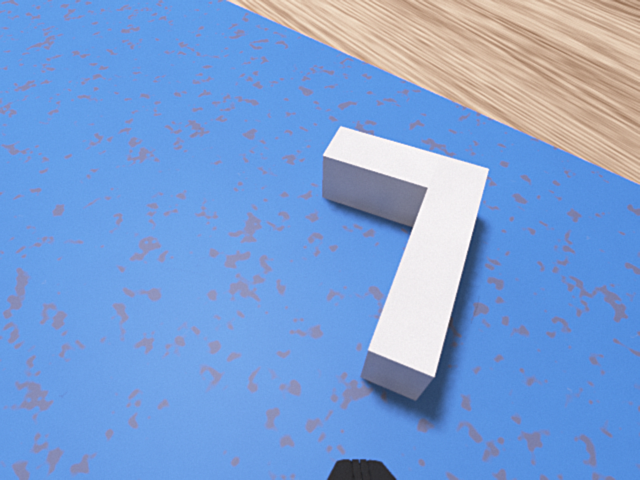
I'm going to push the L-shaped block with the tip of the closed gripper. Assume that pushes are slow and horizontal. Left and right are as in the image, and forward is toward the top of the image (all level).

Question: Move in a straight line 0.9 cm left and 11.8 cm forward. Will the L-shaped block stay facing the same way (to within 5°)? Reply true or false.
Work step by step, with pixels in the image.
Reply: The push goes from [358, 465] to [325, 169].
In the image, it goes mostly up.
The center of mass is at [410, 233].
The push's line passes left of the center of mass.
Pushing up, left of the center of mass, turns it clockwise.
Answer: false
